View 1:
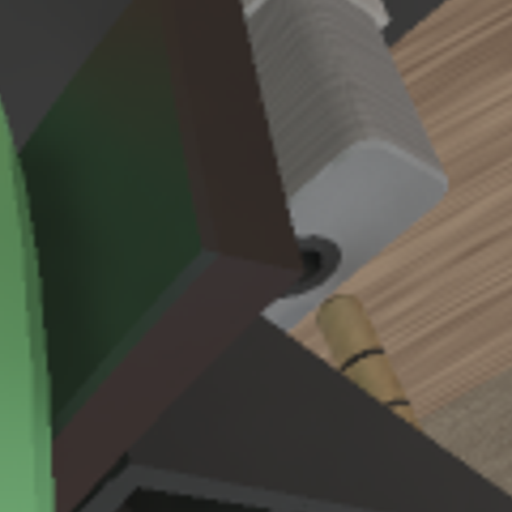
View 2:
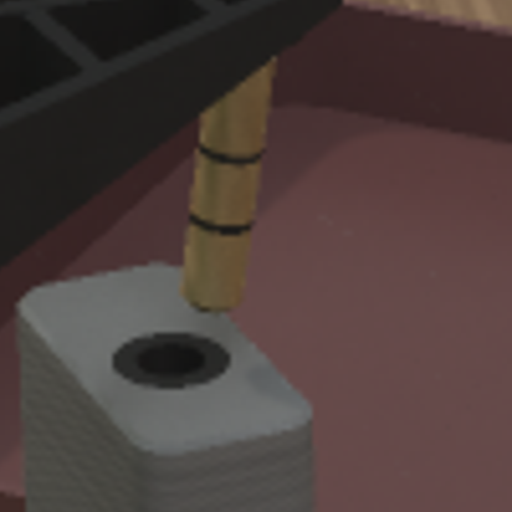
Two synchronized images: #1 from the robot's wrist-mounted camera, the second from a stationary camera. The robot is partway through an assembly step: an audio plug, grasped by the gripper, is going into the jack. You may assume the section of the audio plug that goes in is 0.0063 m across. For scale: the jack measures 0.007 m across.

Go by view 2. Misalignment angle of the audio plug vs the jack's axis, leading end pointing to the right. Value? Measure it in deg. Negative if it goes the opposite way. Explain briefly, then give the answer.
Leading end at [210, 303]
20 mm back along its center line: [234, 119]
If it were straight, that would be at [204, 121]
The difference has a component of 29.7 px to the right
At about 10.09 px/mm, that's 29.7 / 10.09 = 2.9 mm
Its tail end leans asin(2.9 / 20) = 8° that way, so its leading end points to the left
Answer: -8
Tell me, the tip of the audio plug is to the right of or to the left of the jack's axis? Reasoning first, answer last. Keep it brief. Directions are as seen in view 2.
Leading end at [210, 303], jack at [170, 360]
Gap along the axis ≈ 5.1 mm
Pushed straight in, it lands at [211, 349]
Its miss has a component of 40.7 px to the right
Scale that way ≈ 10.0 px/mm
Offset = 40.7 / 10.0 = 4.1 mm
Answer: Right
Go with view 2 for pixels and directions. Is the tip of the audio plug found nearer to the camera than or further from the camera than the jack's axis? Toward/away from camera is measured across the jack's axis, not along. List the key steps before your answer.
View 2: leading end at [210, 303], jack at [170, 360]
View 1: leading end at [334, 304], jack at [297, 267]
Let g be the gap along the axis, d the offset away from view 2's camera, and s the offset to the right in view 2
s ≈ 4.1 mm
In view 2 it looks 5.5 mm out along the axis: 0.89 g + 0.46 d = 5.5
In view 1 it looks 2.9 mm across the axis (right is positive): 0.98 d + 0.19 s = 2.9
Solving: g = 5.1 mm, d = 2.2 mm
Answer: Further
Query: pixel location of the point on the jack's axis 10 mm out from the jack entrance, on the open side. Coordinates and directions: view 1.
[319, 328]
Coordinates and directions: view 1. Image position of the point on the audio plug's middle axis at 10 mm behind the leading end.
[365, 368]
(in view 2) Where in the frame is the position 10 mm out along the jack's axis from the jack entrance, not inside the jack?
[168, 269]
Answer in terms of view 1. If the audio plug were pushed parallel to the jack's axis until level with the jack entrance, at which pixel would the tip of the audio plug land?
[323, 274]
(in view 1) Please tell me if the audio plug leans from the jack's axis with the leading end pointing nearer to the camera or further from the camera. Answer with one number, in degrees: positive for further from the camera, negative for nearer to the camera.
-8
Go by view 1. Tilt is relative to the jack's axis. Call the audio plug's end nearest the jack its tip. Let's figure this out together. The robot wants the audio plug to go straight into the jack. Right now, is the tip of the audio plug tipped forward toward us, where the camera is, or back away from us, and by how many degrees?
Forward toward us, 8 degrees.
